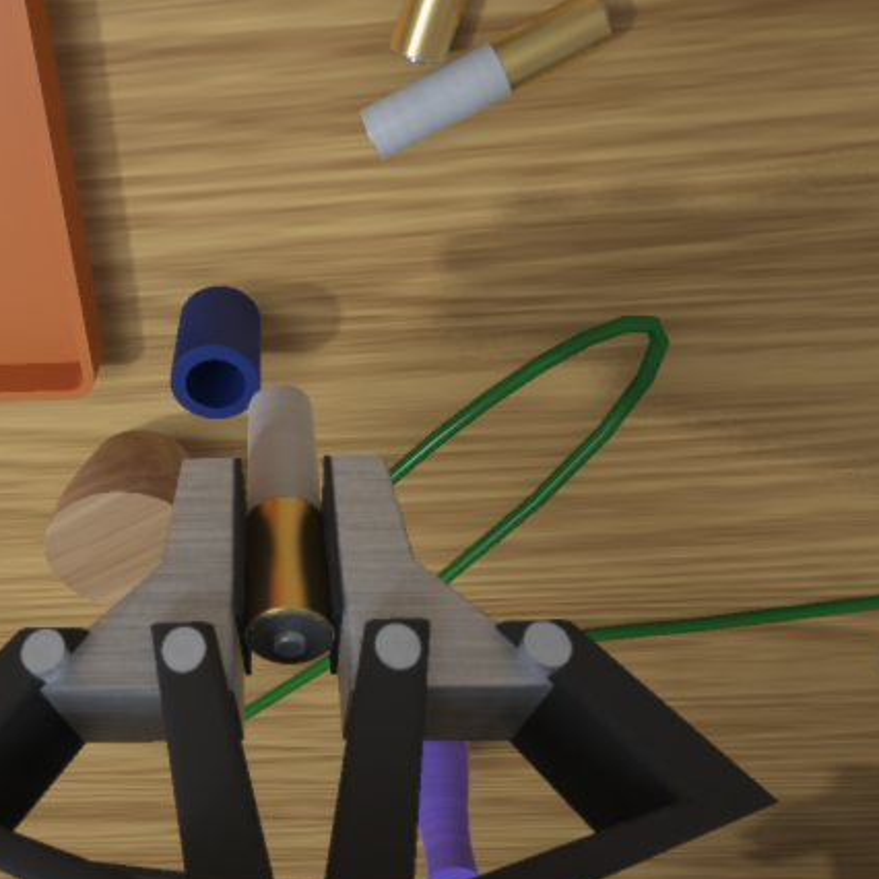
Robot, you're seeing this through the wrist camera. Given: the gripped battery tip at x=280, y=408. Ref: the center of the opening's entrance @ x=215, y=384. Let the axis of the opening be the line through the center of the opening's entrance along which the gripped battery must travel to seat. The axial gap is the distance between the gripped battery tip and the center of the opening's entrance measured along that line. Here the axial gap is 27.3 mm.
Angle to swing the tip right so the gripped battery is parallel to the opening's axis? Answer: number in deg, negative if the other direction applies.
0

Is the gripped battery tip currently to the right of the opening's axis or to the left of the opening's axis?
Right

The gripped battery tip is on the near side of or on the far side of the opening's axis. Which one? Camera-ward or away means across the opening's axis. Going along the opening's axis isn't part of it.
Near side
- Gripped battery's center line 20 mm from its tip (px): x=283, y=494
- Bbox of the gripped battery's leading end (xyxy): [249, 384, 310, 432]
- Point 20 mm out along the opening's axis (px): x=210, y=448
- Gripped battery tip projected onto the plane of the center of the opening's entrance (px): x=276, y=322
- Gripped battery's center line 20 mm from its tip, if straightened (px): x=283, y=494
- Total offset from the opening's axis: 19.4 mm
